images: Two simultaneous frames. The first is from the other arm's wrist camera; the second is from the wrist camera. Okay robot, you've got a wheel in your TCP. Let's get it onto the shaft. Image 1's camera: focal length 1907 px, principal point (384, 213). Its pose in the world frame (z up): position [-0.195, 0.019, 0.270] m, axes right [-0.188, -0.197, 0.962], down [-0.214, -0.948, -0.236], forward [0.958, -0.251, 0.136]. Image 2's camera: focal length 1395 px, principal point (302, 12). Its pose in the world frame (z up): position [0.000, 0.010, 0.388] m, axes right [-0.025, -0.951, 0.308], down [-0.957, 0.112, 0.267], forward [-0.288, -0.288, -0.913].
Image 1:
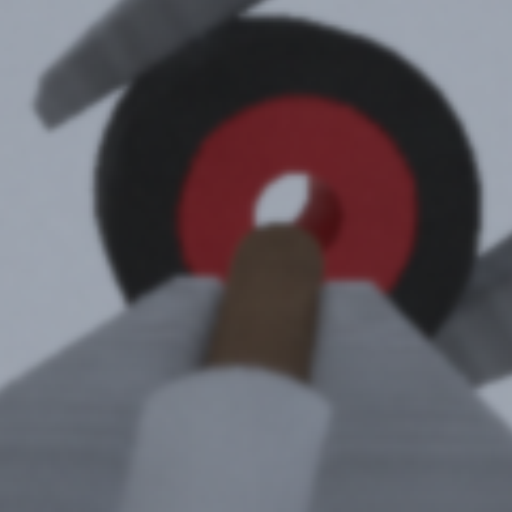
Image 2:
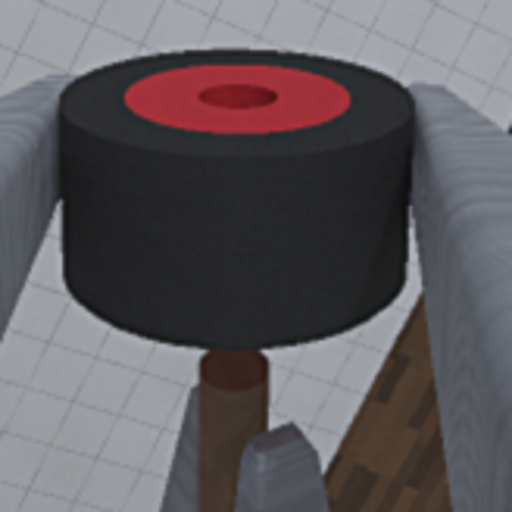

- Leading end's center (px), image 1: (299, 217)
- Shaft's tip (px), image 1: (278, 266)
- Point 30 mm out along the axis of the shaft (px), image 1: (296, 167)
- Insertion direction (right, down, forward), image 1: [0.00, 0.25, -0.97]
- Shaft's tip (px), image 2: (234, 366)
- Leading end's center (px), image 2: (235, 273)
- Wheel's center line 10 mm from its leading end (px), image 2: (237, 163)
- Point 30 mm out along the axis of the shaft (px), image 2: (238, 77)
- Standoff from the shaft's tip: 11.3 mm
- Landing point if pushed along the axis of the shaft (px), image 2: (234, 375)
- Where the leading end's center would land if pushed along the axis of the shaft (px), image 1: (292, 259)
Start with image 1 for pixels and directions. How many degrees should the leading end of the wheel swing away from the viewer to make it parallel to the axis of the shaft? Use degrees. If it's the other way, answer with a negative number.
+8
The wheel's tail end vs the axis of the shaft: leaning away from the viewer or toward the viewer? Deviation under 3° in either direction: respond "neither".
Away
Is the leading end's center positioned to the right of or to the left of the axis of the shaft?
Right
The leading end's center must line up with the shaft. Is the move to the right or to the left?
Left
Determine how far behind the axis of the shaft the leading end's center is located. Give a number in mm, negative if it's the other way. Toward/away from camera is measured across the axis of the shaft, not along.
-0.7
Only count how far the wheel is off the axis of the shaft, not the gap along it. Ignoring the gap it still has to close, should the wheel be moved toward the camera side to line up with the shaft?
No
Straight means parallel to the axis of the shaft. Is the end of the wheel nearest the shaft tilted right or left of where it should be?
right
